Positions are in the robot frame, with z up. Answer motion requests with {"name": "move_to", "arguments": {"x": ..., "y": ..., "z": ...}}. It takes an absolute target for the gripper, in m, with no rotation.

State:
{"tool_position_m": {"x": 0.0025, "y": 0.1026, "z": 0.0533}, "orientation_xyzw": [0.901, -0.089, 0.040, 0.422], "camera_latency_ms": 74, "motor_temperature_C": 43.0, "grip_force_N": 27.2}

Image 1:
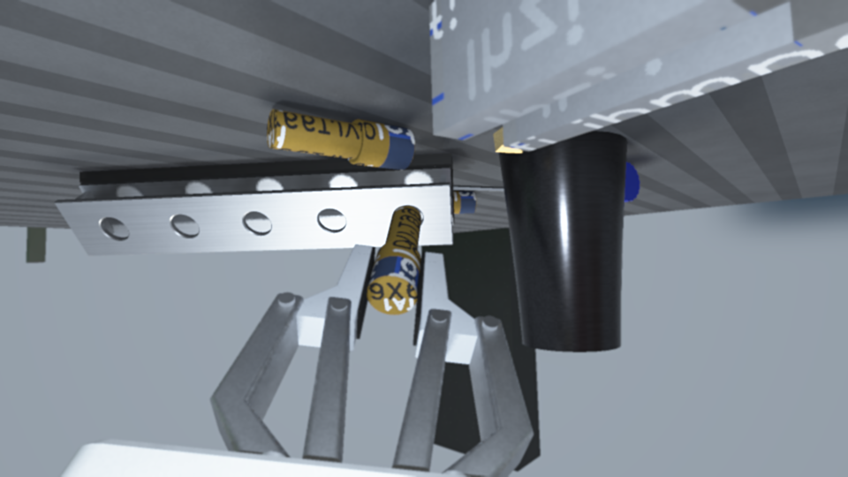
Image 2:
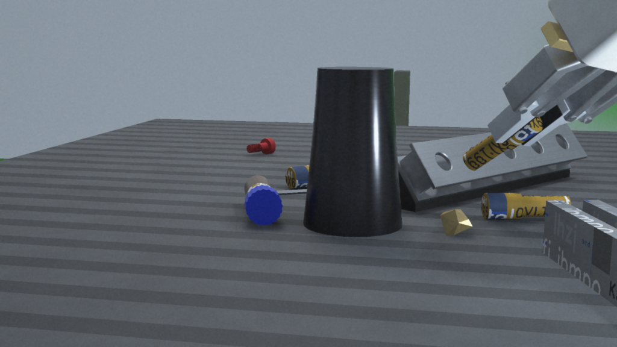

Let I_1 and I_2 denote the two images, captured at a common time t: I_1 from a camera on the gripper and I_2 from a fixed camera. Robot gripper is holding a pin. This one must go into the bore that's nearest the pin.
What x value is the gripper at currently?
0.0025 m
